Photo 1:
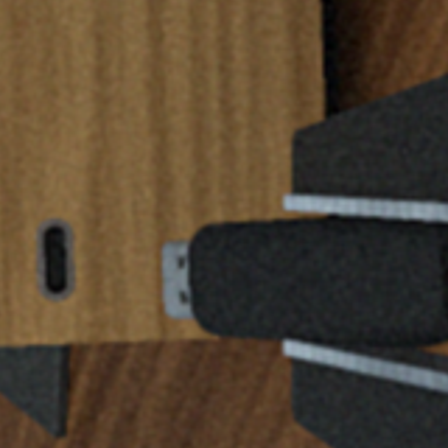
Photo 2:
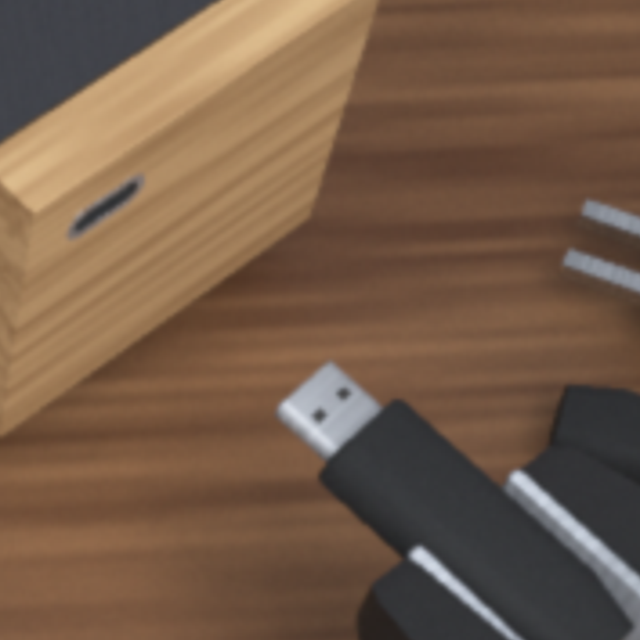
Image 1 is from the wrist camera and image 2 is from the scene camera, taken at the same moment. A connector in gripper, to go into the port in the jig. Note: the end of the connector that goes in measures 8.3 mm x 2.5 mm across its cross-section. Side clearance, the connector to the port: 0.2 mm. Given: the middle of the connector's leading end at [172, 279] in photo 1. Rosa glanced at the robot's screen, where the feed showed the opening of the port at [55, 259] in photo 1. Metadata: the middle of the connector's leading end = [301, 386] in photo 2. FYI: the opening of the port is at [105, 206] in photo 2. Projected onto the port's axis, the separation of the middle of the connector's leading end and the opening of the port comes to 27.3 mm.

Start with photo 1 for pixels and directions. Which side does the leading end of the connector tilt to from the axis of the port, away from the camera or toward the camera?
Toward
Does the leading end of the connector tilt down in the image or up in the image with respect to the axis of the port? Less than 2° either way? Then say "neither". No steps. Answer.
Down
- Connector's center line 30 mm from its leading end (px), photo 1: [404, 280]
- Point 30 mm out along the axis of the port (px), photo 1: [186, 282]
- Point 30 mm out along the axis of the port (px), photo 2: [321, 405]
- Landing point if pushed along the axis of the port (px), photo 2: [106, 206]
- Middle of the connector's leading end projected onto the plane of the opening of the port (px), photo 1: [55, 259]
